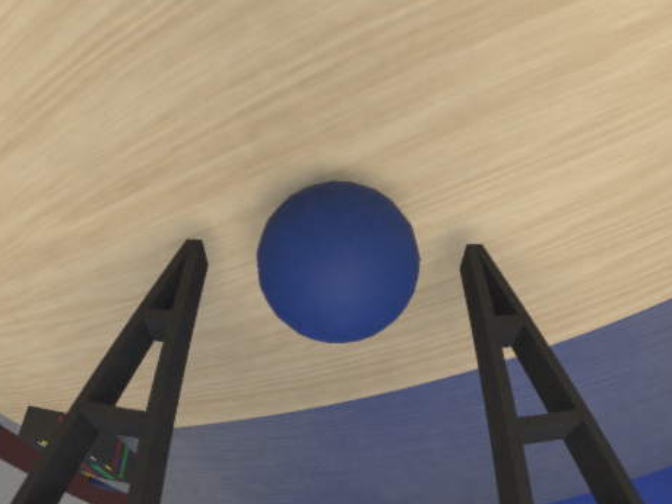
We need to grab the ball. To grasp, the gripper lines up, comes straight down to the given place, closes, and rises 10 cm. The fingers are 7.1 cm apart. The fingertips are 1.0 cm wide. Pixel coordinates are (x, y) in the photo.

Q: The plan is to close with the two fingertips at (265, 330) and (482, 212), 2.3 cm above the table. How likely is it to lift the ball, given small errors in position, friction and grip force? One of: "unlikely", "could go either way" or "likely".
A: likely
